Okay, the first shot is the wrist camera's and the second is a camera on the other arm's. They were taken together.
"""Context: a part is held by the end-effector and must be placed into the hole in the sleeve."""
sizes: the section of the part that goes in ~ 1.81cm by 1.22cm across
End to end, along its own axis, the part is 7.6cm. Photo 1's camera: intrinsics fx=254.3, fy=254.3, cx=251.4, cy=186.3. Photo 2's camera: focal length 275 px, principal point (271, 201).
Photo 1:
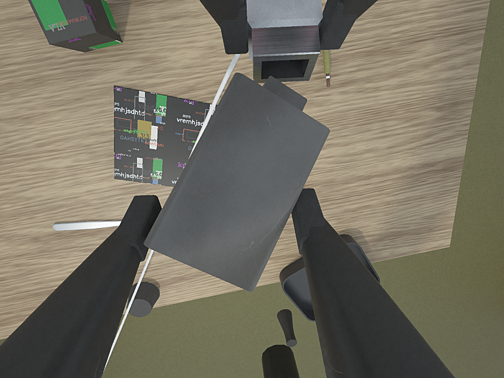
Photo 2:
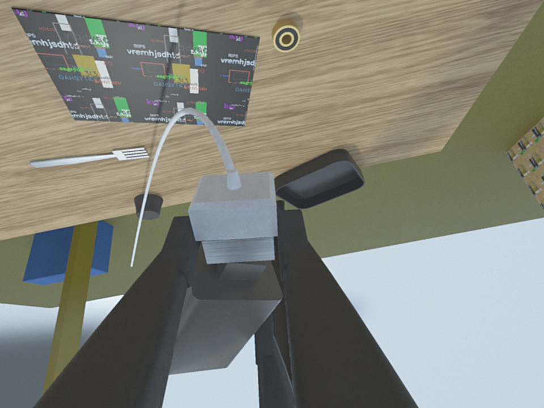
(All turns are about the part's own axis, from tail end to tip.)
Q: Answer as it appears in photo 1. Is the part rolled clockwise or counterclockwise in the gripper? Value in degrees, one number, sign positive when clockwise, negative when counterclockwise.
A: 16
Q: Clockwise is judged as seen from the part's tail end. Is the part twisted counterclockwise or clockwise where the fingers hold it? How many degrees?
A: Clockwise, 16 degrees
